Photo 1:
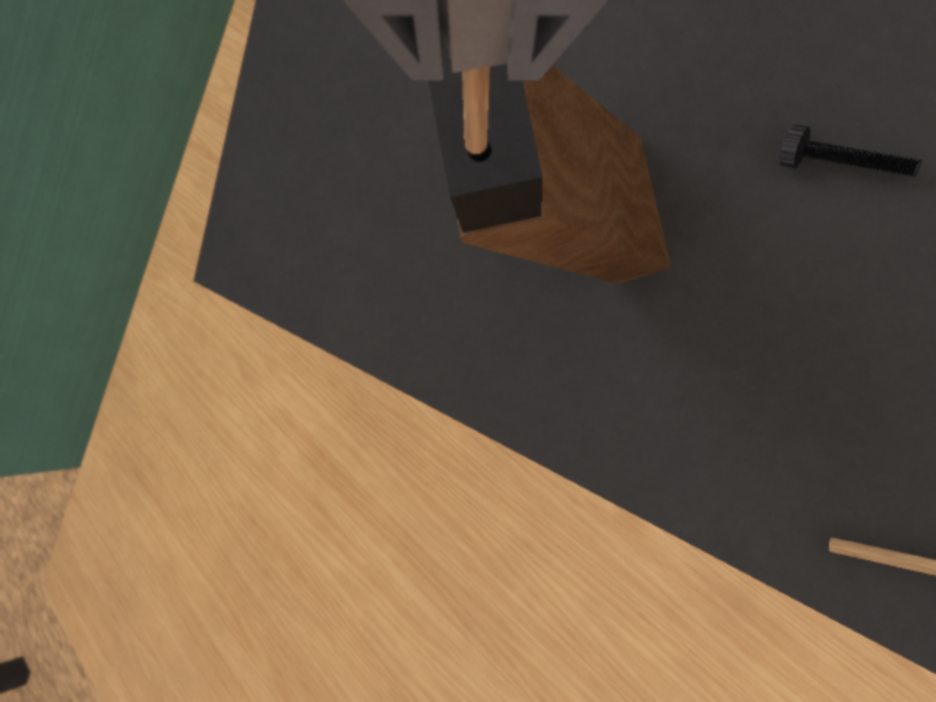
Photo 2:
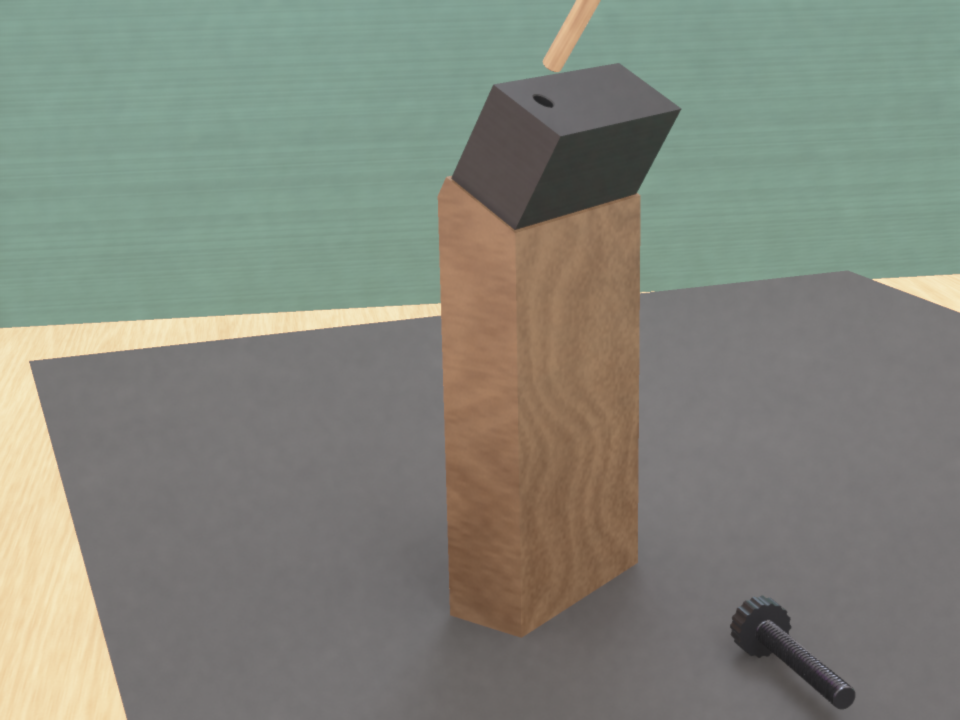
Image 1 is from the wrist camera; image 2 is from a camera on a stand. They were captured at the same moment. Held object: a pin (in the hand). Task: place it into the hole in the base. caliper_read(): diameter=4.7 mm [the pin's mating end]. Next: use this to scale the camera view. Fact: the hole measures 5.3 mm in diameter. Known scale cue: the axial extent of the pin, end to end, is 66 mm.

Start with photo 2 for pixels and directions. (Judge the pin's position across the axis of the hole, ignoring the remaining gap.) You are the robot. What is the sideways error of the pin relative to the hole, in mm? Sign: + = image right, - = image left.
-2 mm
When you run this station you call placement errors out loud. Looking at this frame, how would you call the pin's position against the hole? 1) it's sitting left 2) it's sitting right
1
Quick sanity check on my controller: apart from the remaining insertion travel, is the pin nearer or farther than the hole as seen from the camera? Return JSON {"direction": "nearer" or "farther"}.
{"direction": "nearer"}
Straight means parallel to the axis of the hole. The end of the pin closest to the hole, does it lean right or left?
It leans left.
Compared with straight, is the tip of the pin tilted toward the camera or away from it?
The tip is tilted 3.6° away from the camera.
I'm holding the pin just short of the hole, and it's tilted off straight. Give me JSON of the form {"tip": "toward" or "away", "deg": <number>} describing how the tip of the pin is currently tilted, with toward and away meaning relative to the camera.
{"tip": "away", "deg": 3.6}
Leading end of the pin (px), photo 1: (475, 143)
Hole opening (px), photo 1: (480, 150)
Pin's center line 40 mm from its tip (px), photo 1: (475, 30)
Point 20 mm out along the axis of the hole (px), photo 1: (471, 106)
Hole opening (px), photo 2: (543, 100)
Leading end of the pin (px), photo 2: (551, 66)
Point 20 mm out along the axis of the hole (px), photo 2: (578, 26)
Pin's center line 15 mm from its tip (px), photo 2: (581, 12)
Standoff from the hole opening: 0.9 cm
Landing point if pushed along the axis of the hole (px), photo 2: (535, 100)
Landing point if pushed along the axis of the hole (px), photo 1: (479, 161)
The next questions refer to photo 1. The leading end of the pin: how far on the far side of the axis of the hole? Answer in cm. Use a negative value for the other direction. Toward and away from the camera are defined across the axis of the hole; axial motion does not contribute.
-0.3
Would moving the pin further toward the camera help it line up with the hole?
No
